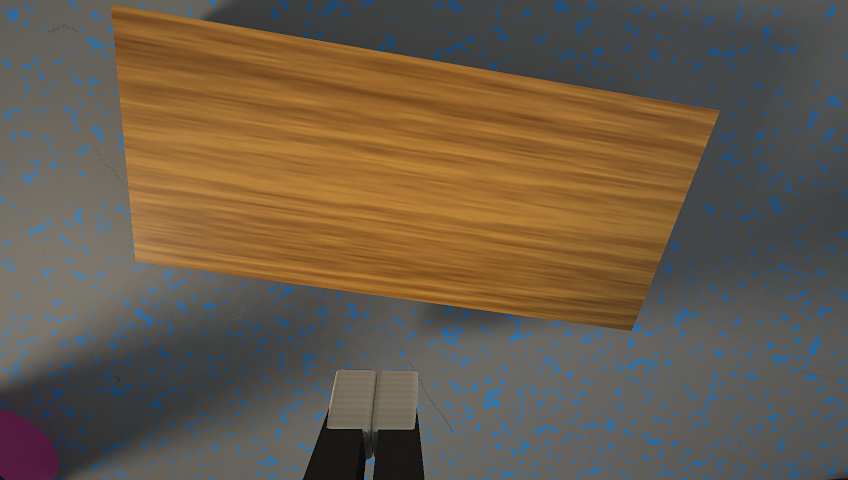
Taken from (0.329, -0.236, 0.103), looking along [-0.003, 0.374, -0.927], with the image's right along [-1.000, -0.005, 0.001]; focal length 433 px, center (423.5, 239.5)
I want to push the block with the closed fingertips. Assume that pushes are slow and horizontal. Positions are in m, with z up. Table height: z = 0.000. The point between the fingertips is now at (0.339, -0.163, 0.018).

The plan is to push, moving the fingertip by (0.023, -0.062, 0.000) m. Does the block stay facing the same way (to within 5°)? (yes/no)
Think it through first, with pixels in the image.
The push goes from (378, 384) to (250, 128).
In the image, it goes mostly up.
The center of mass is at (410, 173).
The push's line passes left of the center of mass.
Pushing up, left of the center of mass, turns it clockwise.
Answer: no
